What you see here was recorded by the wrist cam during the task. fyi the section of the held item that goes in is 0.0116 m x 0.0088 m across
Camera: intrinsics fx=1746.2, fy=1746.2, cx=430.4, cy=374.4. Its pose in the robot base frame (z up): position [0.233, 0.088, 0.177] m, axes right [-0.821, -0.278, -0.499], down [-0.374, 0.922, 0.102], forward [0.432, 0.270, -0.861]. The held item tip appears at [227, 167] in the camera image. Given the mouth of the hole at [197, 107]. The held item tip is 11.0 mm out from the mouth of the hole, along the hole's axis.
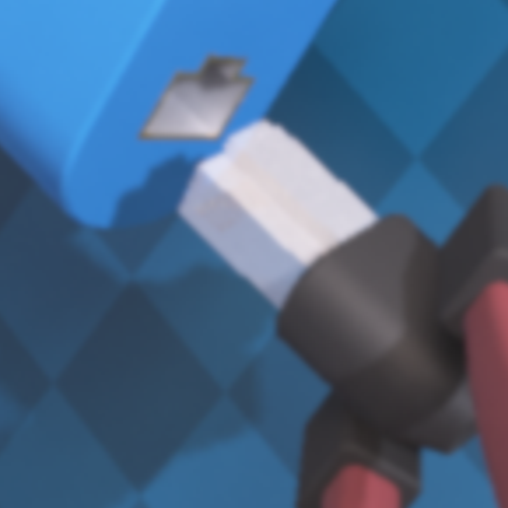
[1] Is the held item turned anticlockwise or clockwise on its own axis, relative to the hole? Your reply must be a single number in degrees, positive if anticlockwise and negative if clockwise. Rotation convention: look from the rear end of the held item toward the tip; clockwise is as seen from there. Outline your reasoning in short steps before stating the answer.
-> Across its tip, its midline runs from [214, 198] to [242, 135]
Matched to the hole, that would run from [204, 201] to [251, 132]
So it's rolled about 20° anticlockwise
Final answer: 20
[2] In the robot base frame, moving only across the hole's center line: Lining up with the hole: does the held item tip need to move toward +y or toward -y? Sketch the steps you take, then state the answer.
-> Move toward the bottom of the picture ≈ -2.2 mm, along [0.31, 0.86, 0.41]
Move further from the camera ≈ 7.0 mm, along [0.14, 0.39, -0.91]
y: -2.2 × 0.86 + 7.0 × 0.39 = 0.8 mm
Final answer: +y
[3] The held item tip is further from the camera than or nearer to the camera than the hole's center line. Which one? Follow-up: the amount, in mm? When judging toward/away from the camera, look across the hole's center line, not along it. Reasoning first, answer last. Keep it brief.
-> Tip at [227, 167], hole at [197, 107]
Gap along the axis ≈ 11.0 mm
Pushed straight in, it lands at [156, 97]
Its miss has a component of 35.9 px nearer to the camera
Scale that way ≈ 5.12 px/mm
Offset = 35.9 / 5.12 = 7.0 mm
Final answer: Nearer, 7.0 mm
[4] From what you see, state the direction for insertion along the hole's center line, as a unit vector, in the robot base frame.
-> [0.94, -0.34, 0.00]
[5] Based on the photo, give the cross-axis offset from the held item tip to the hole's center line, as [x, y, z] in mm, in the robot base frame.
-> [0.3, 0.8, -7.3]
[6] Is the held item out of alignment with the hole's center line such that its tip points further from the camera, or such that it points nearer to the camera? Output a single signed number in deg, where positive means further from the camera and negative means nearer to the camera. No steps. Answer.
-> -8
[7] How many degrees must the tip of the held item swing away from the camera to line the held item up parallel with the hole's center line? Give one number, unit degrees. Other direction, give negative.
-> 8
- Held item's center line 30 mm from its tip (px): [449, 376]
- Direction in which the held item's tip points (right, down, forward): [-0.71, -0.67, 0.19]
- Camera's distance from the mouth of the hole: 18.3 cm
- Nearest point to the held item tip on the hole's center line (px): [266, 174]
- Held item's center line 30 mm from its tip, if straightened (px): [437, 373]
